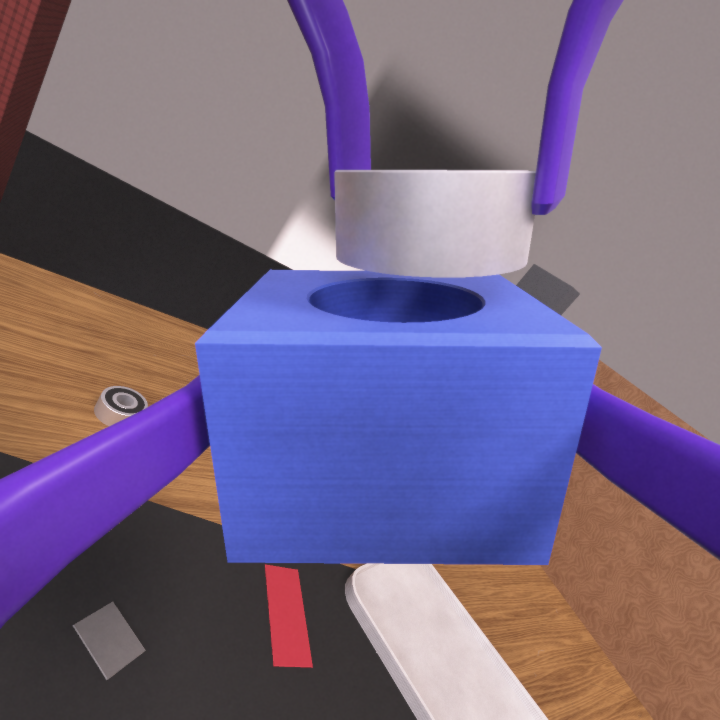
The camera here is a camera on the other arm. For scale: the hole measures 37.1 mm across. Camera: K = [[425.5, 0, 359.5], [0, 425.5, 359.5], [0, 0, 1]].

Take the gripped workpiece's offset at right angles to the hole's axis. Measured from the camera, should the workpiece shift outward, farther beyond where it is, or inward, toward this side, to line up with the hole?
Outward
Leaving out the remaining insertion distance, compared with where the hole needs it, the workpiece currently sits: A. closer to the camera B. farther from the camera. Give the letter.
A
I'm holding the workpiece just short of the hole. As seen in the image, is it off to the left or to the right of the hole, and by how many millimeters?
To the right, 7 mm
